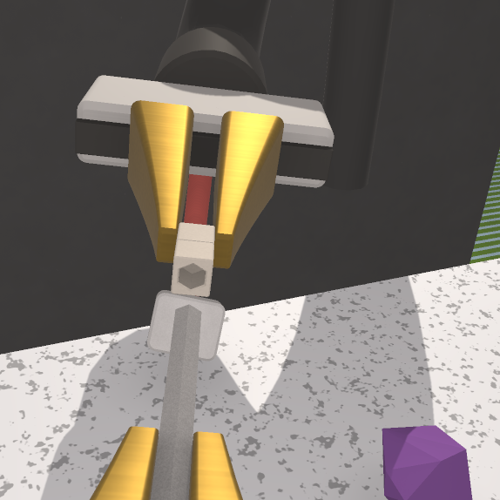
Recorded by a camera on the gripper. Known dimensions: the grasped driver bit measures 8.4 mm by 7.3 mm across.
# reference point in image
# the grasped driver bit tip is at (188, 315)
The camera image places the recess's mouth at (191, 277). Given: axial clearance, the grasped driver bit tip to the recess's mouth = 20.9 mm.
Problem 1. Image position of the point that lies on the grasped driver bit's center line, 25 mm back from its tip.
(182, 372)
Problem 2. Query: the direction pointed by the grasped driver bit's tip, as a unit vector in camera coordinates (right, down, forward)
[-0.01, -0.48, 0.88]
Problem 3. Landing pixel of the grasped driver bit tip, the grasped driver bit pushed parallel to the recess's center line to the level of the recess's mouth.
(191, 277)
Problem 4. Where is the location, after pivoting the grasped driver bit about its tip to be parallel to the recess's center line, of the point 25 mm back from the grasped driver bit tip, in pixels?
(182, 372)
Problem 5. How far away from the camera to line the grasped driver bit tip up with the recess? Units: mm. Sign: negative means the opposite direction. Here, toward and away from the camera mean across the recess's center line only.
0.0
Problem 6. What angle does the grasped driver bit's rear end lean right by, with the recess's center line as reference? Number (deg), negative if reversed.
0.0
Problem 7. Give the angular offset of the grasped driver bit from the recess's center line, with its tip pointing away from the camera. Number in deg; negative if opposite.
0.0
